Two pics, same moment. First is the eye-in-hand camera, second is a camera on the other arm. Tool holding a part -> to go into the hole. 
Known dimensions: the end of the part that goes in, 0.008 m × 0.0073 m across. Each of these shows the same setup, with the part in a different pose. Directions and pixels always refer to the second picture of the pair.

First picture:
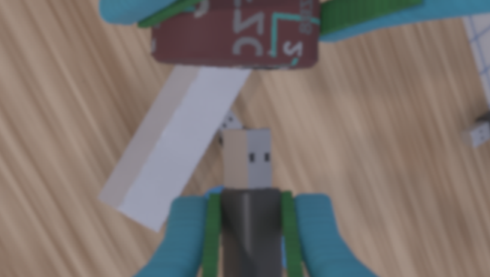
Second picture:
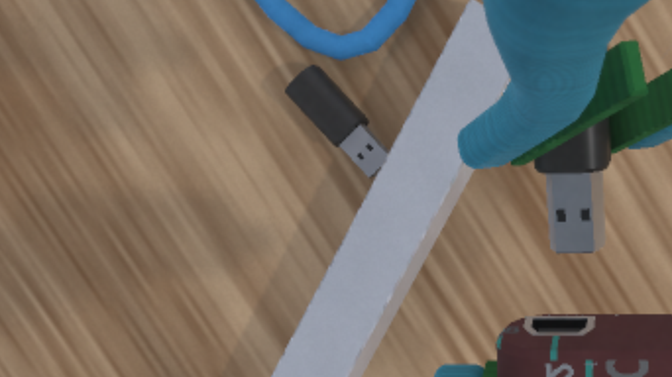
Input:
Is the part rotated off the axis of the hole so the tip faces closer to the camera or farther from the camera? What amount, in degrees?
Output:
1.2° farther
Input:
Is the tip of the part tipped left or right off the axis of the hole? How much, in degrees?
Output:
2.6° right
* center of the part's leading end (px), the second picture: (577, 247)
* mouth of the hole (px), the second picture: (559, 325)
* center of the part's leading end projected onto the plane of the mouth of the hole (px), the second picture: (578, 327)

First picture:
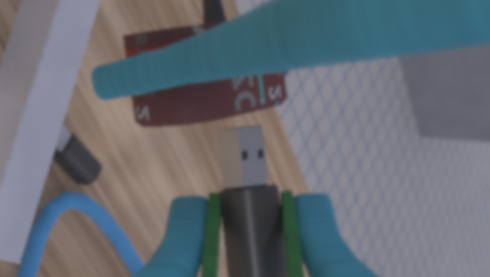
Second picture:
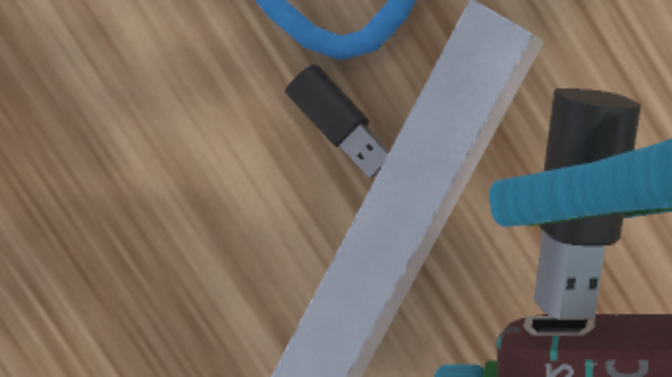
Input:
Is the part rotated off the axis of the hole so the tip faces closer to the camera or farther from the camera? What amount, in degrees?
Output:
5.6° farther
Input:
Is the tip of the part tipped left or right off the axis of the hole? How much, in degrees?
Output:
8.1° left
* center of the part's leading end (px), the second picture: (567, 310)
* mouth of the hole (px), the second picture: (559, 325)
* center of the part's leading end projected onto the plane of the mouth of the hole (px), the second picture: (567, 334)

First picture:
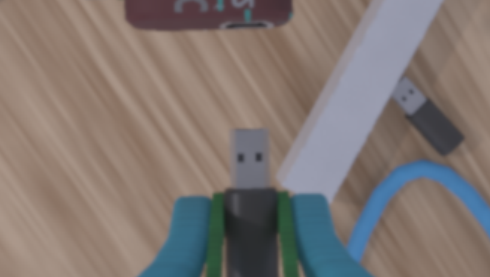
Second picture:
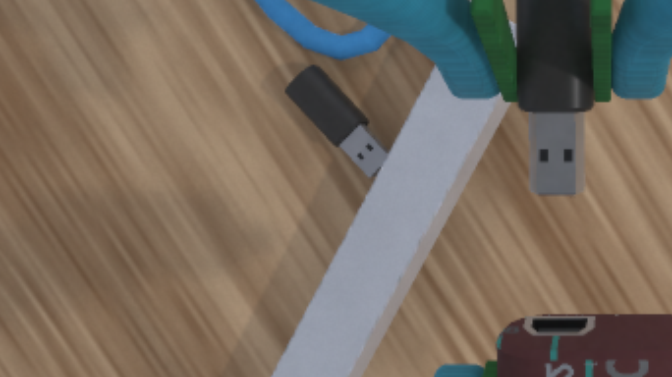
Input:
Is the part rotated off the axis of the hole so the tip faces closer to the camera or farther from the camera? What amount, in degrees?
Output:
0.0°
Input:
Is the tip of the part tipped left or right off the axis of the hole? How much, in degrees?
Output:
0.0°
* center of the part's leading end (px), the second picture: (557, 191)
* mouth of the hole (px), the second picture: (559, 325)
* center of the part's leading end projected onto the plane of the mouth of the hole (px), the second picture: (559, 325)
